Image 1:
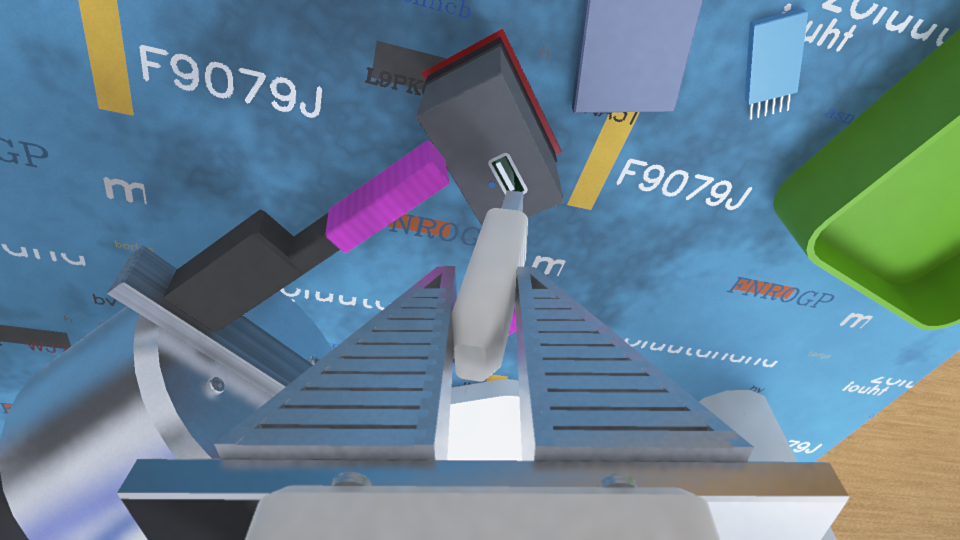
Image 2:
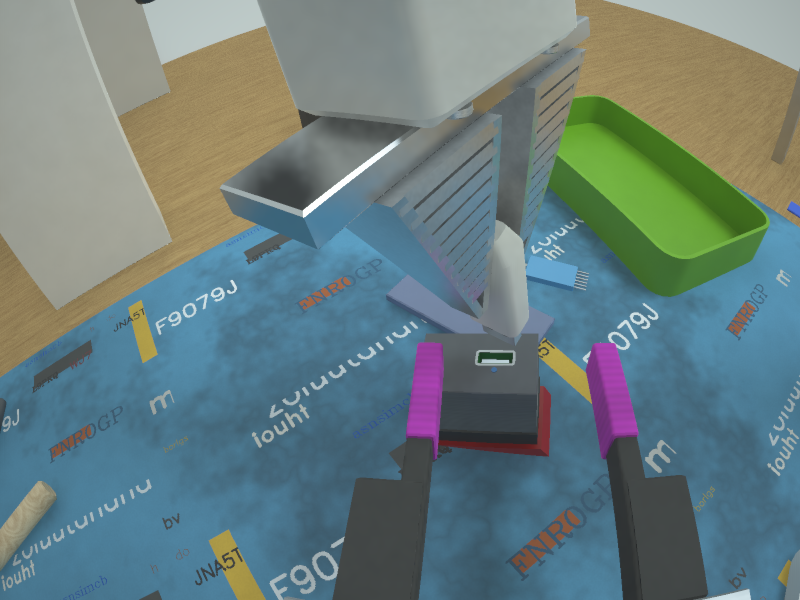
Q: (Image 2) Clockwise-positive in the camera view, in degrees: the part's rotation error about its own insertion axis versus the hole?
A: 27.7°

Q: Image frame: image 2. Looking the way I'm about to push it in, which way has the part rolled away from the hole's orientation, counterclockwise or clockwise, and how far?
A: Clockwise, 27.7°.

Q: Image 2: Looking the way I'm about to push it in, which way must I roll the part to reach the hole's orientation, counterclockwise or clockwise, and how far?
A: Counterclockwise, 27.7°.

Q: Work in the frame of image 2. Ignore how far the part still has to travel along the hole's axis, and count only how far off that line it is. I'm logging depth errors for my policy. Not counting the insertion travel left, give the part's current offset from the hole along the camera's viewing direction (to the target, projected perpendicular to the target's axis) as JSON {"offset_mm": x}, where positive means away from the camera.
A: {"offset_mm": -0.7}

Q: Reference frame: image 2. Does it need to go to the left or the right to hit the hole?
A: left

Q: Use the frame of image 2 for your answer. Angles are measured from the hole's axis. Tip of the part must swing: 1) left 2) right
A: 1

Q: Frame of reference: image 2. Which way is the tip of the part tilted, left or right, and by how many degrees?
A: Right, 1.9 degrees

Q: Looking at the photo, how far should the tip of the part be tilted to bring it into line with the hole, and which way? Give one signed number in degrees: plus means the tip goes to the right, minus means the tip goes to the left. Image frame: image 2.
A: -1.9°

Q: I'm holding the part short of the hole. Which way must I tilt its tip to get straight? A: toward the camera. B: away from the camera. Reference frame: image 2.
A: A

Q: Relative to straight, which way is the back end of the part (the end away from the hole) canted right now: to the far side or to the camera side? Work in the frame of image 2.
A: Camera side

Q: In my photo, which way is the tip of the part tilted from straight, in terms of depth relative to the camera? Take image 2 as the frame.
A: Away from the camera
